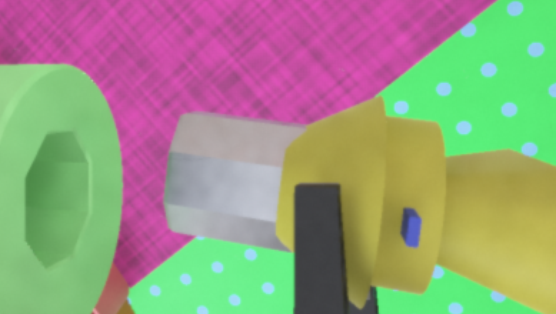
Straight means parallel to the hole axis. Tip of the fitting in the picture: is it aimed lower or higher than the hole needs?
higher
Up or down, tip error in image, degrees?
Up 6°
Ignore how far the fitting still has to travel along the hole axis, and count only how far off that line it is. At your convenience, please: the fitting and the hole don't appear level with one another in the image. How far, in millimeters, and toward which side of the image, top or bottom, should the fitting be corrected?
Toward the bottom, 6.9 mm
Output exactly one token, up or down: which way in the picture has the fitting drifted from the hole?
up
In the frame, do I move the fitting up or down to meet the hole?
down
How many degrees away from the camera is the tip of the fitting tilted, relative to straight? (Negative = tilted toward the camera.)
-6°
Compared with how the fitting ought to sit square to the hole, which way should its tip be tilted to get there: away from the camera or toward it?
Away from the camera
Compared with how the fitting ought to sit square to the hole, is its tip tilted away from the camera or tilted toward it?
Toward it
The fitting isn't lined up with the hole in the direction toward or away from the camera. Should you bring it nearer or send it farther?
Nearer
